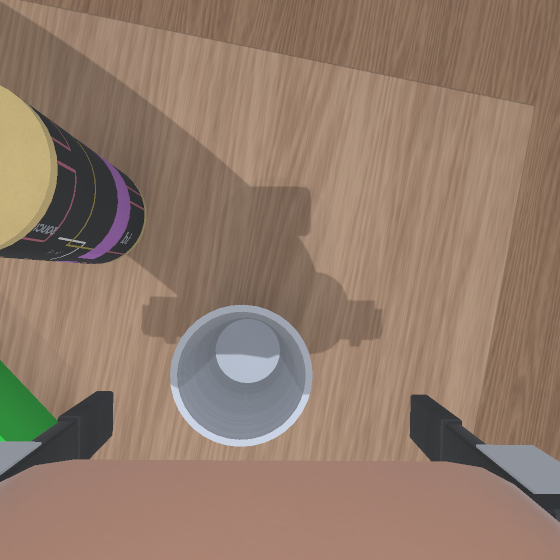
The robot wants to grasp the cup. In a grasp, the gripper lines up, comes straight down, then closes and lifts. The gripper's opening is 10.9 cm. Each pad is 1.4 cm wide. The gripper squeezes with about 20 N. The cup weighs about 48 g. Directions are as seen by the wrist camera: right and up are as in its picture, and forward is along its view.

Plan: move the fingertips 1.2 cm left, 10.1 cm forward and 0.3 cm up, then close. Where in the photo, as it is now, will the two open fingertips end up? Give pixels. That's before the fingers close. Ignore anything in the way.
(160, 354) and (338, 357)

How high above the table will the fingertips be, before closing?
2.5 cm

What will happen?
It's held firmly, and lifts cleanly.

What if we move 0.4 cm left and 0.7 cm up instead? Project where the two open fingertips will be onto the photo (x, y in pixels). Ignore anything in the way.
(103, 393) and (399, 396)

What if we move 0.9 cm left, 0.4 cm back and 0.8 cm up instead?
(84, 394) and (389, 397)

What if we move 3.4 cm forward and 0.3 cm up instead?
(144, 382) and (385, 385)
